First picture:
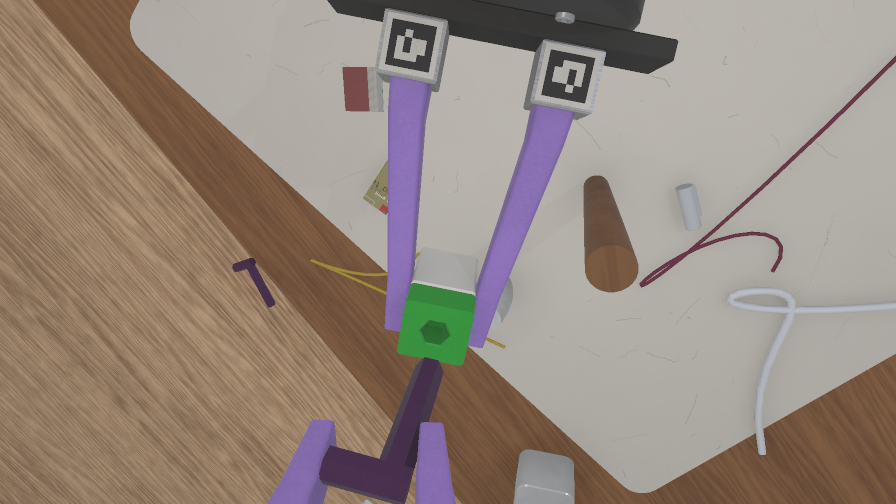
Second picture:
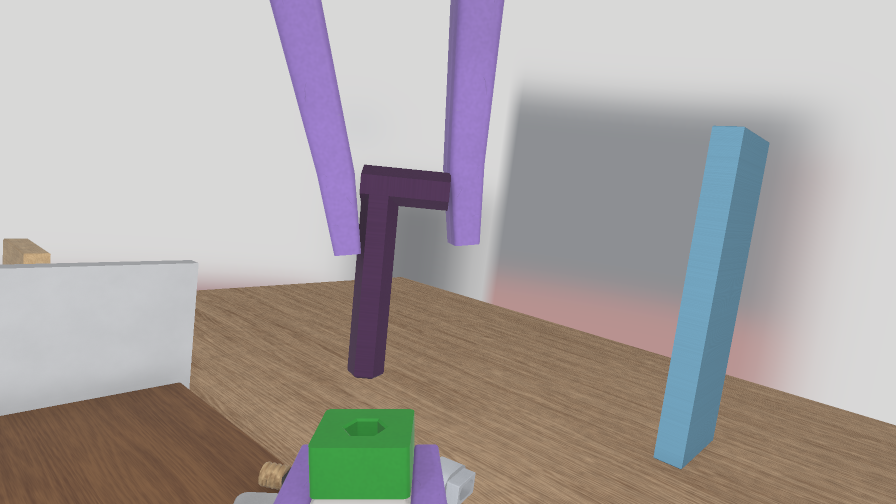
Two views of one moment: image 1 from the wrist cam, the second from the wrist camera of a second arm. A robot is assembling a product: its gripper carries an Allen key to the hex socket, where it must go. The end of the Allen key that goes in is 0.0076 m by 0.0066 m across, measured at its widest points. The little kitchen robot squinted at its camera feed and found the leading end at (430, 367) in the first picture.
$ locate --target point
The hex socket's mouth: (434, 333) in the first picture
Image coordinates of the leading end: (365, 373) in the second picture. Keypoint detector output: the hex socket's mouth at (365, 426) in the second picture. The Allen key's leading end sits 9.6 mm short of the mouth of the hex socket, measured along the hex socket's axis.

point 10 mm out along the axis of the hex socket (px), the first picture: (431, 354)
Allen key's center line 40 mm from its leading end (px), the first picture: (389, 485)
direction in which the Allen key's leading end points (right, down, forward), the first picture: [0.18, -0.38, 0.91]
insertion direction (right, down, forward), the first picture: [0.08, -0.40, 0.91]
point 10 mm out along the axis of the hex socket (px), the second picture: (364, 379)
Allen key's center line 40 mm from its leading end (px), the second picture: (381, 181)
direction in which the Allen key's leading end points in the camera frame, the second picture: [-0.10, 0.99, 0.11]
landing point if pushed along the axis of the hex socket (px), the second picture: (365, 417)
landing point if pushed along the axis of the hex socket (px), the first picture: (433, 347)
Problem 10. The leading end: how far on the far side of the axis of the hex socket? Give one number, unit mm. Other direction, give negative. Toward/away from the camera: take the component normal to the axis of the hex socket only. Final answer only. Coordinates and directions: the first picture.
4.5
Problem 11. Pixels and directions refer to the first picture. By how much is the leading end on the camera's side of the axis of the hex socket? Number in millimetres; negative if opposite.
-4.5
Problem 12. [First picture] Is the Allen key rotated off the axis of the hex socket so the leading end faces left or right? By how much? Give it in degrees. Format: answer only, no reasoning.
right, 6°
